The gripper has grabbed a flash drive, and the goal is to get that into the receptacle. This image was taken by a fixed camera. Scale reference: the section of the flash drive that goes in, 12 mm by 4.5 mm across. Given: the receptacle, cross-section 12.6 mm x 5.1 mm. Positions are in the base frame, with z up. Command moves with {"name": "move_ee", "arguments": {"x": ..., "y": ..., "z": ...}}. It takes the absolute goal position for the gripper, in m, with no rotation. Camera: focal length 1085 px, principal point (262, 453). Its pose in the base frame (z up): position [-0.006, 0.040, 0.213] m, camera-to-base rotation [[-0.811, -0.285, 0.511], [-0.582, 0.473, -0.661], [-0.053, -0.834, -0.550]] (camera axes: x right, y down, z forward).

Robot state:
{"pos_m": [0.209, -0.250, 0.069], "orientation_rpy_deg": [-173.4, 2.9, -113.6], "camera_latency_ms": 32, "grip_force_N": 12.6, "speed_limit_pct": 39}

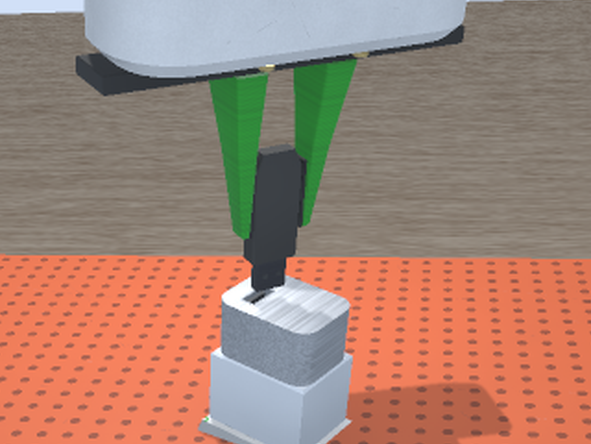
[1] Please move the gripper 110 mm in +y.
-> {"name": "move_ee", "arguments": {"x": 0.209, "y": -0.140, "z": 0.069}}
